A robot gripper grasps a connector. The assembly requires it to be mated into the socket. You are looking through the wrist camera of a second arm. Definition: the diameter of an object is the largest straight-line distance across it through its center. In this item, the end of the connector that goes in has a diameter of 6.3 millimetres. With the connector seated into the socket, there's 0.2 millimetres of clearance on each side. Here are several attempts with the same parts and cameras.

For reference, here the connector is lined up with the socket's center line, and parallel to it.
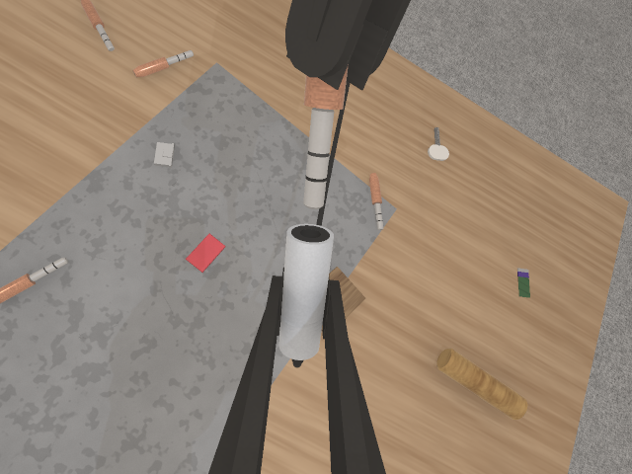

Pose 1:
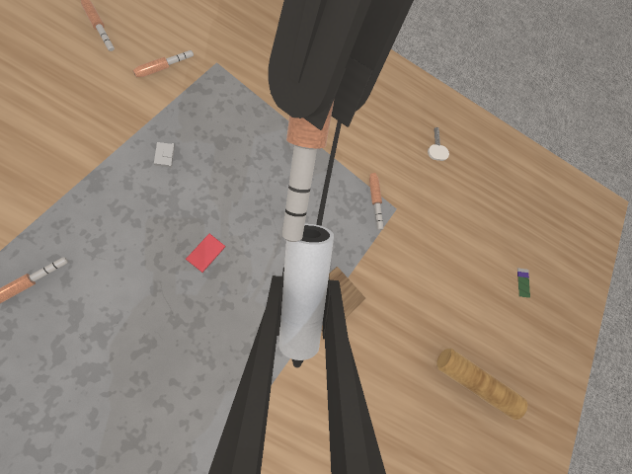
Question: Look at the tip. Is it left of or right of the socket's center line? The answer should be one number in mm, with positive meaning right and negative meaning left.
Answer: -6
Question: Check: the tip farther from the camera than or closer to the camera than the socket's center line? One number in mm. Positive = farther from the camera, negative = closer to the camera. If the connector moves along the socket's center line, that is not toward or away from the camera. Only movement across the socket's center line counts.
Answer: -6
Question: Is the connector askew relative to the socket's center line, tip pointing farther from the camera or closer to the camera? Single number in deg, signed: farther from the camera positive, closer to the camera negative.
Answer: 1
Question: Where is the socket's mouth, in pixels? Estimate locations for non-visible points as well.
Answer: [310, 233]

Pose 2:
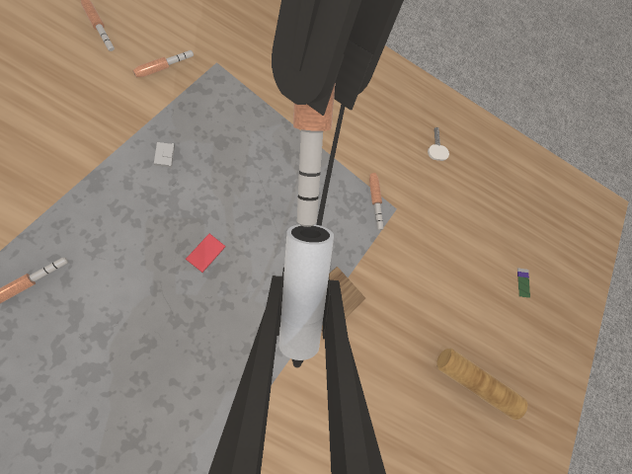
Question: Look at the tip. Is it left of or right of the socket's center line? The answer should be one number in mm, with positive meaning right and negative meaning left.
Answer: -2
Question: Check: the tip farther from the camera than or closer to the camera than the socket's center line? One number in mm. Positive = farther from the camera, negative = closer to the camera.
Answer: -1
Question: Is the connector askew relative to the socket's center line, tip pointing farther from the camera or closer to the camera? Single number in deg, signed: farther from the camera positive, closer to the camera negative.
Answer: 0
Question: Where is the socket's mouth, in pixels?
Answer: [310, 233]

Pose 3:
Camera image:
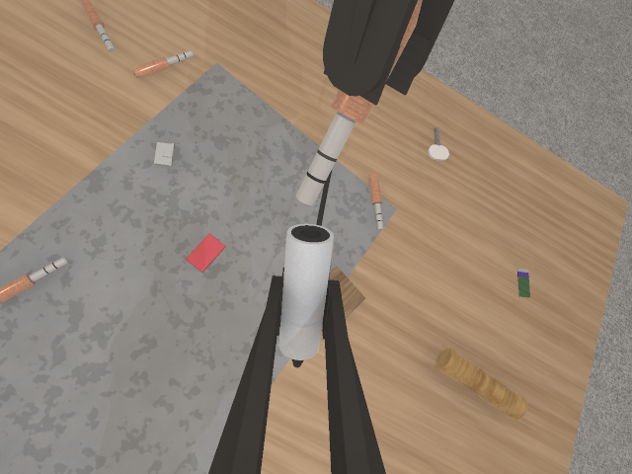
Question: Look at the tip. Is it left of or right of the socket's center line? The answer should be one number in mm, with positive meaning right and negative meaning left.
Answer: -3
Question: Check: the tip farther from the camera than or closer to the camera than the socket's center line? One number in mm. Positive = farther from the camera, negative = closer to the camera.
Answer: 3
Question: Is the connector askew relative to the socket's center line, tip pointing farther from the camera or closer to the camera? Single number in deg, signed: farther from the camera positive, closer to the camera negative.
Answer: -1
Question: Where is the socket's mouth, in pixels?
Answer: [310, 233]

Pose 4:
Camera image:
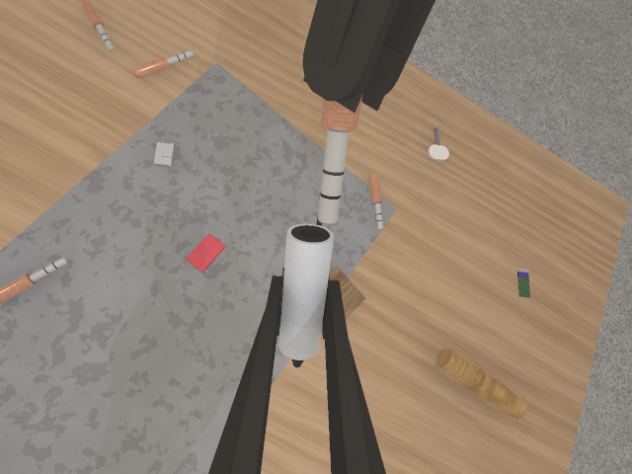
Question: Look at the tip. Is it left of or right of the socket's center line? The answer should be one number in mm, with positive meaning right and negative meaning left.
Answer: 5
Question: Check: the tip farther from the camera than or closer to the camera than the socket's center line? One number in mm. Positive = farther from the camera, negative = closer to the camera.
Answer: 1
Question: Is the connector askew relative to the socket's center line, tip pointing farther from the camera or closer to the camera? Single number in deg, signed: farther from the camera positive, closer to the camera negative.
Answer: 0
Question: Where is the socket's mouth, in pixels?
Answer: [310, 233]

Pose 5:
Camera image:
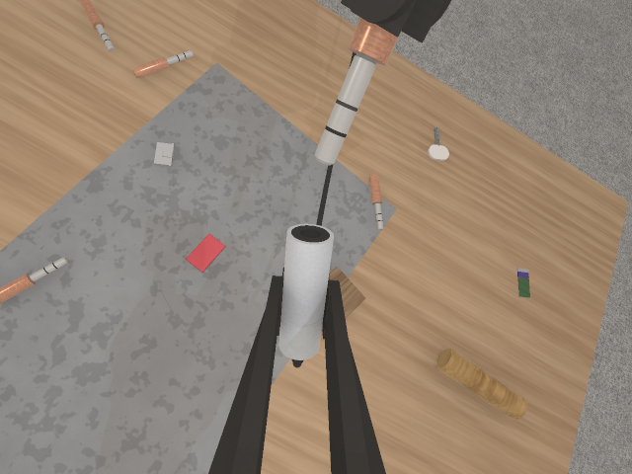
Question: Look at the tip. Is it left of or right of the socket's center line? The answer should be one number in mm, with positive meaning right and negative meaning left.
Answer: 2
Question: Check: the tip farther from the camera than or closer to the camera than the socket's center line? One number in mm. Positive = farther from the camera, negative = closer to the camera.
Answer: -1
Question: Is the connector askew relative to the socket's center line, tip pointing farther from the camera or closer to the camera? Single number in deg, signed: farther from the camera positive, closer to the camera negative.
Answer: -2
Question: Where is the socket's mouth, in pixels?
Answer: [310, 233]
